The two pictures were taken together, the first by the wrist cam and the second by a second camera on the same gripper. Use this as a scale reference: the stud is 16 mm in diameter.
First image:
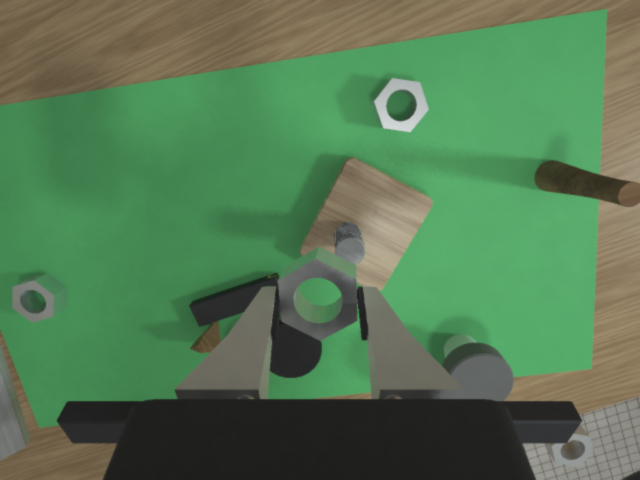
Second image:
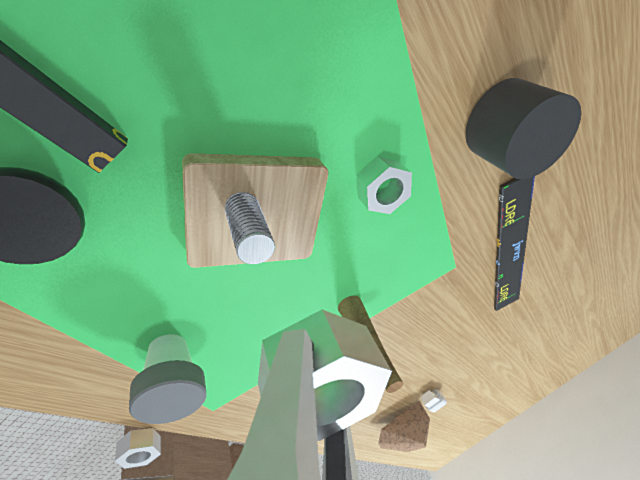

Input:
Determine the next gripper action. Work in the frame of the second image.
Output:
Tilt the gripped hex nut's rear end 4° farther from the camera, pivoting on its leading end. Shift the gripped hex nut 5.0 mm left and 14.3 mm farther from the camera. Then guide it straight on.
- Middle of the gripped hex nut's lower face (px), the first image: (321,285)
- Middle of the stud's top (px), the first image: (350,251)
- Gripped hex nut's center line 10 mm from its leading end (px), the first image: (318,296)
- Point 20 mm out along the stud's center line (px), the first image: (352,264)
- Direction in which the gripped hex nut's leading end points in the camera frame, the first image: [0.09, -0.28, 0.96]
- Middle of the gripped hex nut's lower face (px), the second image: (311,353)
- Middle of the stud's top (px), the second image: (256,249)
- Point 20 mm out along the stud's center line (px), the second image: (267,283)
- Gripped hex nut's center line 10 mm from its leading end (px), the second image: (325,388)
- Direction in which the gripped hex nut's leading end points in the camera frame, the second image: [-0.31, -0.54, 0.78]
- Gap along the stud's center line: 61.7 mm
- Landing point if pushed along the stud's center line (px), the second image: (258,217)
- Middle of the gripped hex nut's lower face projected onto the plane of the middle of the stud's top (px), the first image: (323,239)
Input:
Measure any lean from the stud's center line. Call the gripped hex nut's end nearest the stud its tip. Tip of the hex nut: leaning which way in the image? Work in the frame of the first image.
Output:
Right
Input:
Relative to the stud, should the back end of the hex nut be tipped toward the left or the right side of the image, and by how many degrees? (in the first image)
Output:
Toward the right side, 4 degrees
